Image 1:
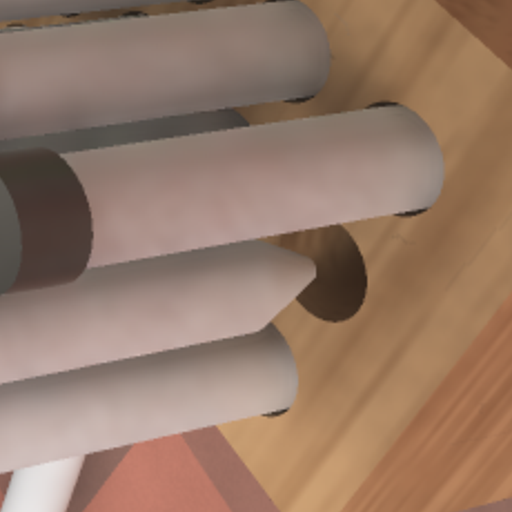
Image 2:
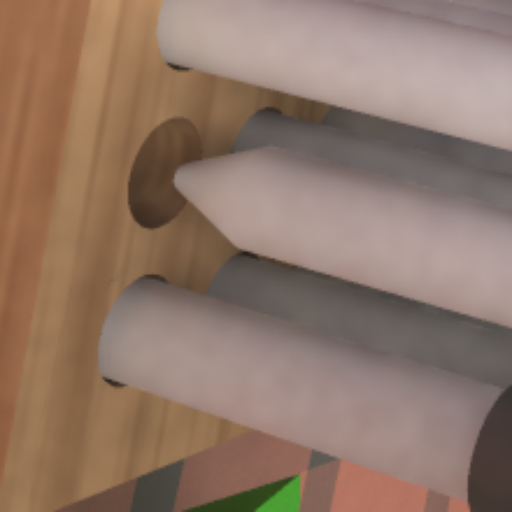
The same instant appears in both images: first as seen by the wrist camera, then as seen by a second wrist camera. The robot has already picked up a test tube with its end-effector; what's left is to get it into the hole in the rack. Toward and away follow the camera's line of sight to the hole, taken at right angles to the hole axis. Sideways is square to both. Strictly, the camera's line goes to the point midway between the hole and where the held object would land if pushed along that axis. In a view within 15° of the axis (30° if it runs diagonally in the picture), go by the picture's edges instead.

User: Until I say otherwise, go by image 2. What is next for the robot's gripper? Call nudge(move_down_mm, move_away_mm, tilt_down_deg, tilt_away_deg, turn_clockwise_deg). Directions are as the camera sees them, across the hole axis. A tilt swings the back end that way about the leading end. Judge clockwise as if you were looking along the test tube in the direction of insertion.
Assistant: nudge(0.1, -0.2, 0, 0, 0)
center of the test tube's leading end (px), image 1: [306, 268]
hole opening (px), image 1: [321, 266]
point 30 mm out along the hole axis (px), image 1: [115, 305]
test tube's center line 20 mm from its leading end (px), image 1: [169, 294]
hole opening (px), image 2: [165, 172]
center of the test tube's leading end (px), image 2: [182, 176]
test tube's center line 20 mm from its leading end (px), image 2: [331, 217]
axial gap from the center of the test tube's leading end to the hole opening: 2 mm
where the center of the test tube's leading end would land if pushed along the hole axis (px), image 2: [167, 172]
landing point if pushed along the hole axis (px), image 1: [320, 265]

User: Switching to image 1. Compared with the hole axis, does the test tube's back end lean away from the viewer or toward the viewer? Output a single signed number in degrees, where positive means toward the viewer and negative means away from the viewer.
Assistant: 0
